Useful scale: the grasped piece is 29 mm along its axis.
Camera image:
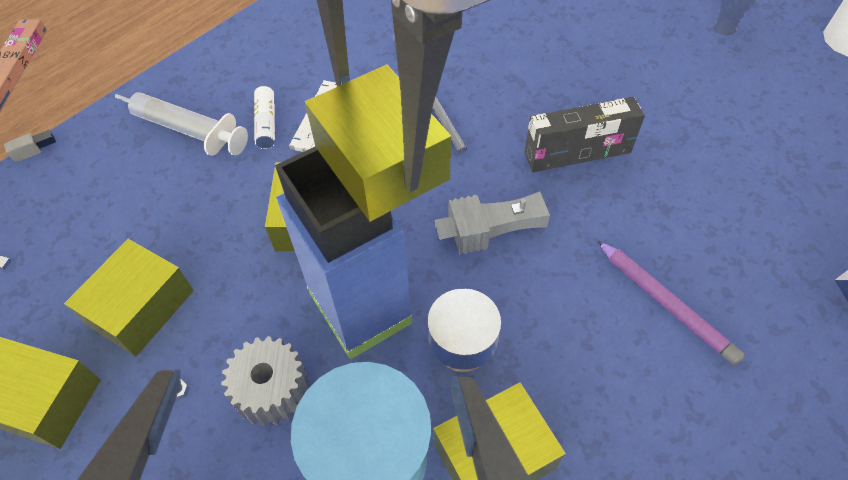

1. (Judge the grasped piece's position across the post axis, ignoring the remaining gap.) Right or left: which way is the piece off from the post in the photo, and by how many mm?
Right, 23.6 mm
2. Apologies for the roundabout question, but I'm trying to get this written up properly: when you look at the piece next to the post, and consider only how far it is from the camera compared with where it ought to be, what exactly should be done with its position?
Move it closer to the camera
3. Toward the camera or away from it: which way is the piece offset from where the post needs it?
Away
